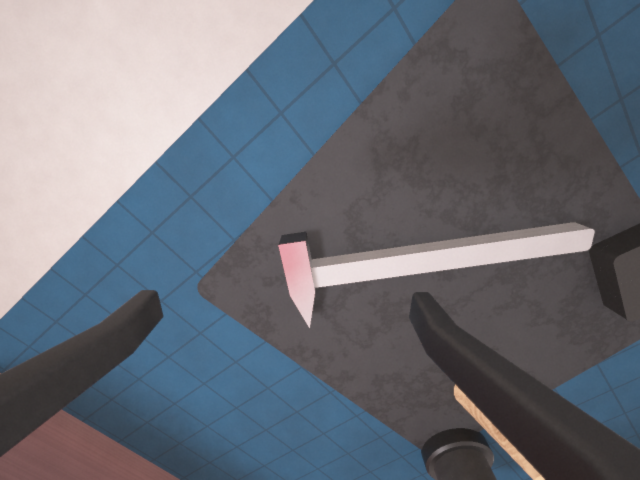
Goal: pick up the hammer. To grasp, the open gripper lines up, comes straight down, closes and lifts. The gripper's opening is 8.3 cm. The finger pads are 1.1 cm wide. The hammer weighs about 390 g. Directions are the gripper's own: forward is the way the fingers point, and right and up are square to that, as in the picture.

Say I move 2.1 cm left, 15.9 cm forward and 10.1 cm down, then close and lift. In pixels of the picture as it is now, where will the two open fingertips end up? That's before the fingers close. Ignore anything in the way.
(243, 295) and (326, 295)

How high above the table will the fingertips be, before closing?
1.2 cm

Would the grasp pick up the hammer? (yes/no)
yes

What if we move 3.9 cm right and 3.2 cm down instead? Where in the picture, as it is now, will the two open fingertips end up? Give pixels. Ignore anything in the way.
(281, 377) and (500, 377)

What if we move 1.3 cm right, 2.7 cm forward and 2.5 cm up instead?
(216, 210) and (430, 212)

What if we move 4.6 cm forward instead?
(210, 248) and (381, 250)

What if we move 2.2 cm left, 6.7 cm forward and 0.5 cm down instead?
(186, 241) and (334, 242)

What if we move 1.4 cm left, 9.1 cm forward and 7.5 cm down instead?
(227, 316) and (340, 317)

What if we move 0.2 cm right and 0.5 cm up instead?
(162, 291) and (417, 293)

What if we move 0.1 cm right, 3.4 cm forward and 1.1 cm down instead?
(206, 279) and (386, 281)
